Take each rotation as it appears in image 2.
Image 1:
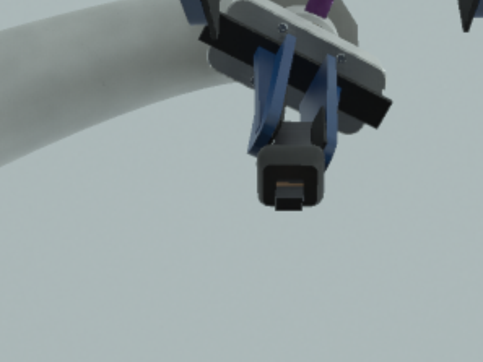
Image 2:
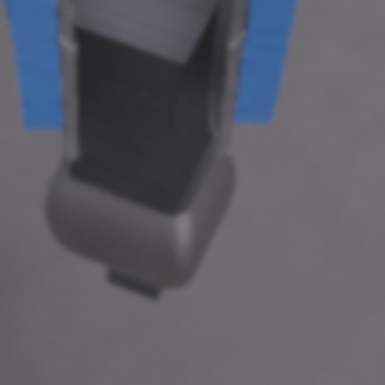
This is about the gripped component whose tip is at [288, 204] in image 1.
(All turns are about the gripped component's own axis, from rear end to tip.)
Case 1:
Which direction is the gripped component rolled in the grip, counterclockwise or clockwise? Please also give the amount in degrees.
26.7° clockwise
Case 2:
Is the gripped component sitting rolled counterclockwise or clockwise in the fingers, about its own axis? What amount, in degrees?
26.7° clockwise
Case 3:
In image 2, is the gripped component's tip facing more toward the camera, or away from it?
Away
